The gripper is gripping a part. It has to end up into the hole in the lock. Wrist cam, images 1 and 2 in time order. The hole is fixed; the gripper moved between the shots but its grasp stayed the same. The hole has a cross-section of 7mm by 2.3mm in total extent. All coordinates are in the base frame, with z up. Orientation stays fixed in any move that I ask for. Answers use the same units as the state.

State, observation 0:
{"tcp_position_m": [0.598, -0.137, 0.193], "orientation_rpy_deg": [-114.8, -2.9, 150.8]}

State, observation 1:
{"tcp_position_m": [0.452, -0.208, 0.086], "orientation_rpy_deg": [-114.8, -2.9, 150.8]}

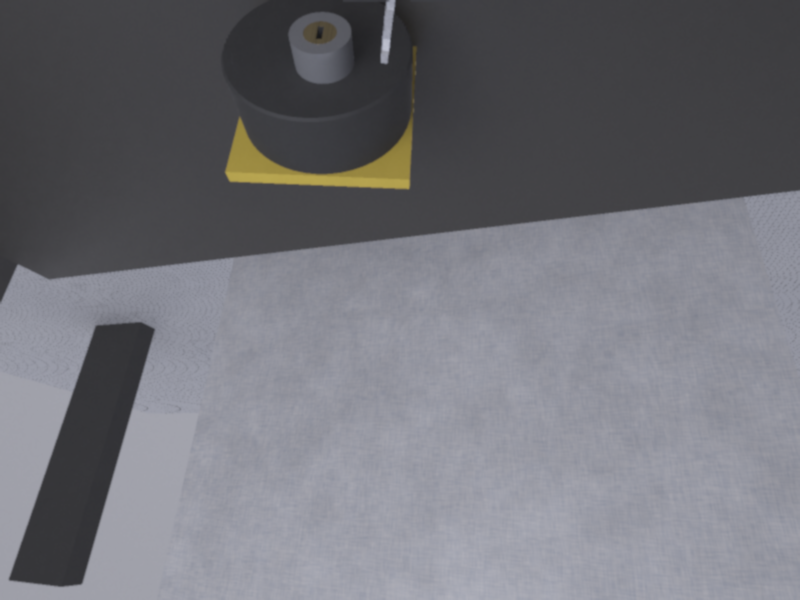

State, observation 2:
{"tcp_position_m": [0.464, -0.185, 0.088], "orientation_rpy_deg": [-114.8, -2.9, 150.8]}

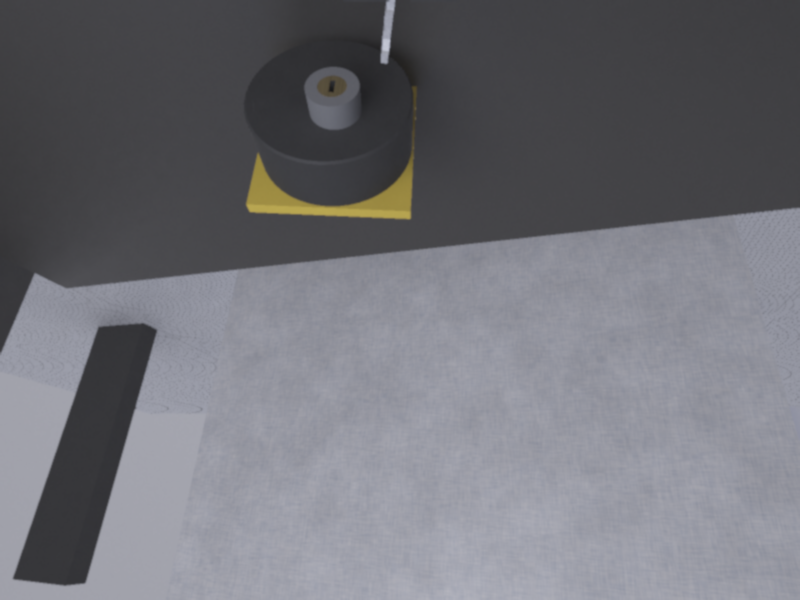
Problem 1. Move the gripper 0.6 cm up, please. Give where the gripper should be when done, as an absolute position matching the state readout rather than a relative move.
[0.464, -0.185, 0.094]
